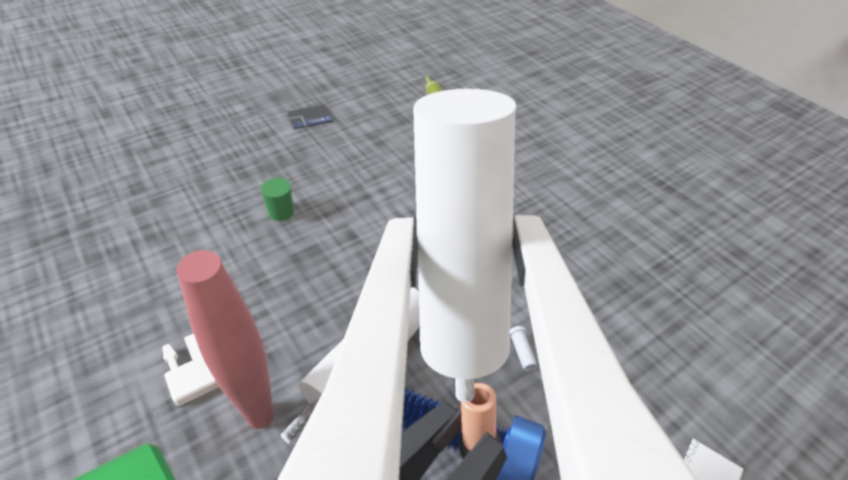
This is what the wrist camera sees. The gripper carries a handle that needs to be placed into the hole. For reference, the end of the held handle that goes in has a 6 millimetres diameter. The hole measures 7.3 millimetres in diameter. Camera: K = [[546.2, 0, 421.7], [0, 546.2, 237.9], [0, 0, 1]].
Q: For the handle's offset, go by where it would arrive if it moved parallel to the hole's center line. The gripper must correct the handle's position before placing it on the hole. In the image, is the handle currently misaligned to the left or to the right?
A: To the left

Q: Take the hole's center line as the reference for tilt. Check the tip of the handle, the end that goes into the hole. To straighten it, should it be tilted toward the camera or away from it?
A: Away from it

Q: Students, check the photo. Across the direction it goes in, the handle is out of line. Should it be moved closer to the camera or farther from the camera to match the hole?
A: Farther

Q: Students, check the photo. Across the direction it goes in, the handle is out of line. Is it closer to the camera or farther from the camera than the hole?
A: Closer

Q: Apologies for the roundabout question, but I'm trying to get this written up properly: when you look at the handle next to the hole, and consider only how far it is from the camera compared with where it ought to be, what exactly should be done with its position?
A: Move it farther from the camera
